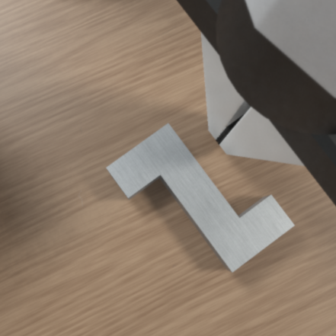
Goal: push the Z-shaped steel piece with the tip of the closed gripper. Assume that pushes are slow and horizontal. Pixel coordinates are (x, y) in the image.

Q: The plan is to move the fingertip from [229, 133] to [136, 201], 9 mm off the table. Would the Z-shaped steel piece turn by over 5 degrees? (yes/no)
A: yes

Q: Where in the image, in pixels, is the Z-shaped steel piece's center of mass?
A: [198, 197]

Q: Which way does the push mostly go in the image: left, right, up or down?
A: left
